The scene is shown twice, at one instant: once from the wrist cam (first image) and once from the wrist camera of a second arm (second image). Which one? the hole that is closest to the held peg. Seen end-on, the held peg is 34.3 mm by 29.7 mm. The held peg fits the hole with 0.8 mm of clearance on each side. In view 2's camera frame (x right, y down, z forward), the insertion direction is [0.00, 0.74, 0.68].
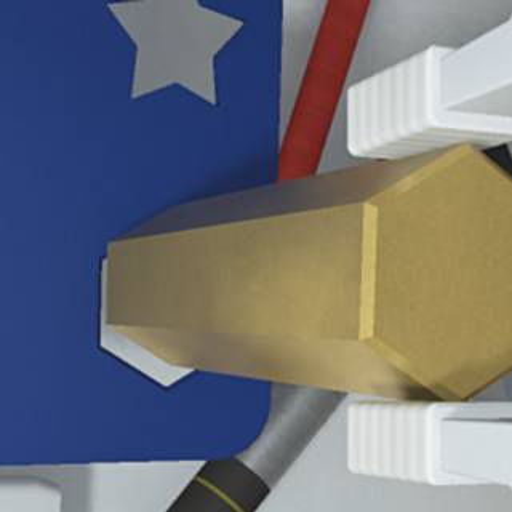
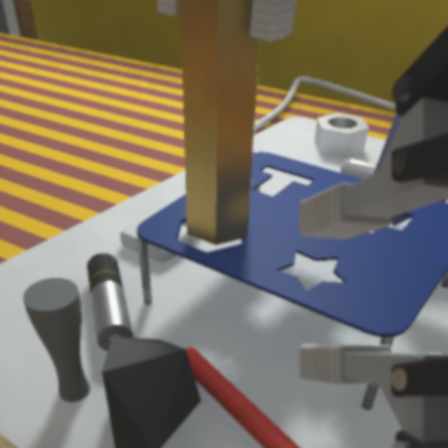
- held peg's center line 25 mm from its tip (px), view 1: [216, 284]
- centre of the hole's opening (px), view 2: [210, 230]
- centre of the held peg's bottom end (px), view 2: [218, 228]
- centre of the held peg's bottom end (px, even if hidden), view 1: [170, 286]
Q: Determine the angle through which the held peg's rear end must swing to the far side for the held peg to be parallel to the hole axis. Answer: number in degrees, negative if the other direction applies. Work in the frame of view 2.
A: 0
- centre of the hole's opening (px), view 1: [171, 305]
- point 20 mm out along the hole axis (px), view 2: [210, 194]
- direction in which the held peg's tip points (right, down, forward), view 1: [-0.36, -0.07, 0.93]
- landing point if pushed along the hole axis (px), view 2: [218, 232]
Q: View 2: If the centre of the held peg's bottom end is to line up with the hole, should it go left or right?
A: left
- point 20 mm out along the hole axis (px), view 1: [206, 305]
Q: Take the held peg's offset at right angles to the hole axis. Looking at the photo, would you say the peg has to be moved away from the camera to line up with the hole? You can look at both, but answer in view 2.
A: Yes
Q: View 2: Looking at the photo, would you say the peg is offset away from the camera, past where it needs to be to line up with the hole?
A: No
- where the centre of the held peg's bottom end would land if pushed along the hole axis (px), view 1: [167, 286]
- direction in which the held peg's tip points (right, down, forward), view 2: [0.00, 0.74, 0.68]
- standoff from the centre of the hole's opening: 2 mm
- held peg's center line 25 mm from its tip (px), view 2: [219, 181]
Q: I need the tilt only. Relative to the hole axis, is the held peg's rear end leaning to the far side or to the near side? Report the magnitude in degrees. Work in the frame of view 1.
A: 0 degrees
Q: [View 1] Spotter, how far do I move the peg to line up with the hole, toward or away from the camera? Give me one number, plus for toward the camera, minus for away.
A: -1 mm
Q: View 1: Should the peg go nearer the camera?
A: No
